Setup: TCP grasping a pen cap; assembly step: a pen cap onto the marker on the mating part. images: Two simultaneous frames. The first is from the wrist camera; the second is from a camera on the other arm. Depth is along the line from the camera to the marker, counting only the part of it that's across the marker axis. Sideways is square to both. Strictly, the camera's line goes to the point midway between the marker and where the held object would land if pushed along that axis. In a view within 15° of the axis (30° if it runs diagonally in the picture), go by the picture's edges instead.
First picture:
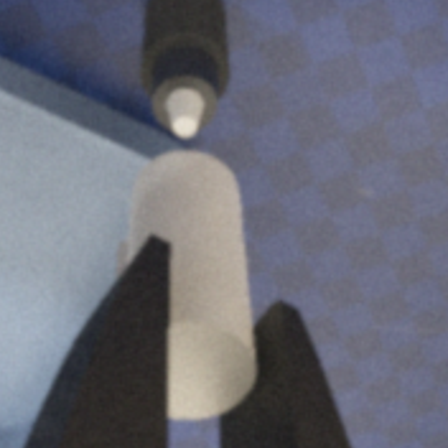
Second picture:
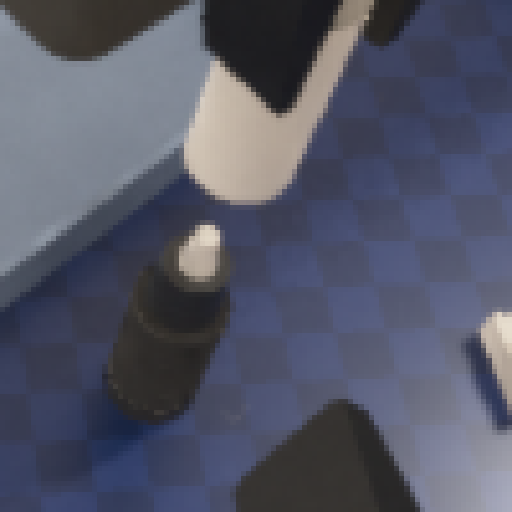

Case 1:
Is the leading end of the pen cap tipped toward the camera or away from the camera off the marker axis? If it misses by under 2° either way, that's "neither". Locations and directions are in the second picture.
neither
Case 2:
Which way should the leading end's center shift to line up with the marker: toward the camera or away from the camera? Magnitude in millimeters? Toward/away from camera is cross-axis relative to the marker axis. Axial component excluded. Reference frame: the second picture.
Away, 0.1 mm
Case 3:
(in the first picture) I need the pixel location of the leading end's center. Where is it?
(185, 195)
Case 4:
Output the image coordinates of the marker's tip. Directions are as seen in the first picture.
(184, 126)
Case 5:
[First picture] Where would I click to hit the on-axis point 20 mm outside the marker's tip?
(184, 180)
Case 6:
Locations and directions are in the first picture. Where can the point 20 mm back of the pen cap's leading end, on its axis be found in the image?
(186, 264)
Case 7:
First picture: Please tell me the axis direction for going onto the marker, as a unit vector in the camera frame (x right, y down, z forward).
[-0.01, -0.67, 0.74]
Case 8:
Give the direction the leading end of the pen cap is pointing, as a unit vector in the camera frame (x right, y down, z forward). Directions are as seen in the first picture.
[-0.02, -0.67, 0.74]
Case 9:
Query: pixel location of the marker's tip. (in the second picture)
(208, 235)
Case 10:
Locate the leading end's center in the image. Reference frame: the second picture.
(239, 157)
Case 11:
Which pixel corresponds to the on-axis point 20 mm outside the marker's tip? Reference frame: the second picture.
(233, 173)
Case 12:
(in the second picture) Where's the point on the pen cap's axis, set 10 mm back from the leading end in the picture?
(253, 123)
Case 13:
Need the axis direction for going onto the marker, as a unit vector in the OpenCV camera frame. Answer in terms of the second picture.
[-0.04, 0.50, 0.87]
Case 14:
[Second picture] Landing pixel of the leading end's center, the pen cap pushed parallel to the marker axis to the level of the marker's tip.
(207, 236)
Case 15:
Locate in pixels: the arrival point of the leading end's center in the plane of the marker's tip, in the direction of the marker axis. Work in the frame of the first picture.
(185, 126)
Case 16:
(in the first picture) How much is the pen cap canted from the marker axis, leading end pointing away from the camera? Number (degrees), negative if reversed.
0
